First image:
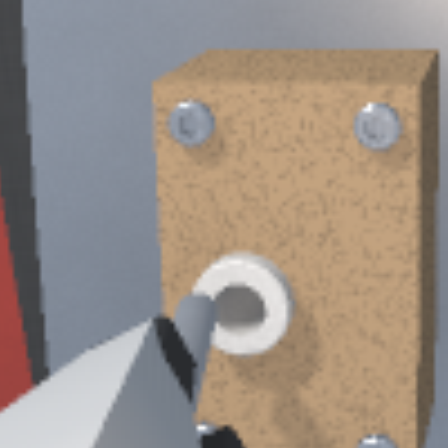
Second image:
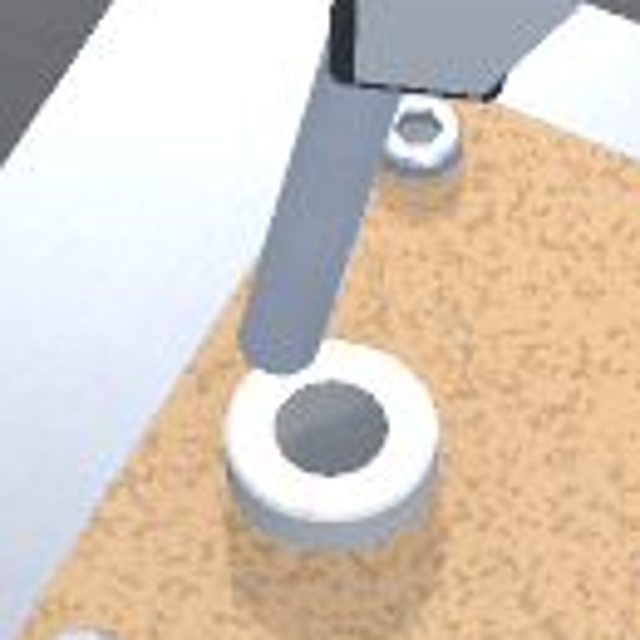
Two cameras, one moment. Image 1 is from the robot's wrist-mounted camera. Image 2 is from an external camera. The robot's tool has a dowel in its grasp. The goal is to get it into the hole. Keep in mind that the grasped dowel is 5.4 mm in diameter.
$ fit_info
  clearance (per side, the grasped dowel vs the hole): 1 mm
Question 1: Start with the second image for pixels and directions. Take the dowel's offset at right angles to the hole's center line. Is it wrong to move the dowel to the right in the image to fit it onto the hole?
No

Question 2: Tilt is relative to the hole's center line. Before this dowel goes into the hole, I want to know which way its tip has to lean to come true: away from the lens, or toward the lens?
Toward the lens

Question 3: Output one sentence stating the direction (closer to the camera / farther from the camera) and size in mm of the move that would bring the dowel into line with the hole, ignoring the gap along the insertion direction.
Move it 3.4 mm closer to the camera.

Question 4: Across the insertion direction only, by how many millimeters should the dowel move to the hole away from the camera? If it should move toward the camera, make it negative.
-3.4 mm

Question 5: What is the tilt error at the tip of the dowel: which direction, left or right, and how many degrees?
Left, 11.1°
